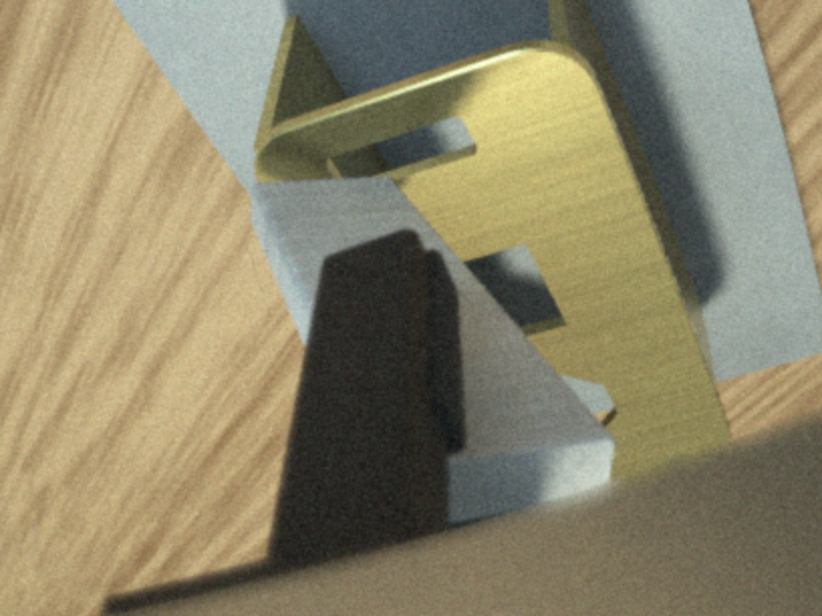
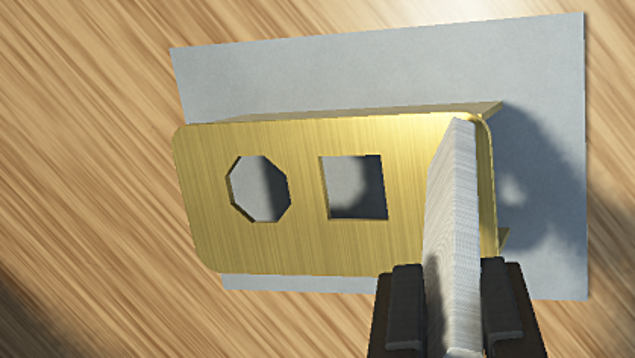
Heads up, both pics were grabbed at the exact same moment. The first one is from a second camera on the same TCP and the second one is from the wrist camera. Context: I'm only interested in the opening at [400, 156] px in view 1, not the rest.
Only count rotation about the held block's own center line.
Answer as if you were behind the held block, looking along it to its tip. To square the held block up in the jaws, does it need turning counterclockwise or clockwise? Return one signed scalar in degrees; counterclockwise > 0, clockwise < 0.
24.4

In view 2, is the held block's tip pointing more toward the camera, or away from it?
away

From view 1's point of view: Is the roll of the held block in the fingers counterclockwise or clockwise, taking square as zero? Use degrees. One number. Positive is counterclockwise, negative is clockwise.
-24.4

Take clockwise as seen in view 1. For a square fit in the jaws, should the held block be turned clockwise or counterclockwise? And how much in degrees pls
counterclockwise, 24.4°

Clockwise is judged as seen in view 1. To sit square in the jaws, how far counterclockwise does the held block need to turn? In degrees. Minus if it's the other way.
24.4

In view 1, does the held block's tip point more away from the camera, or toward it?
away
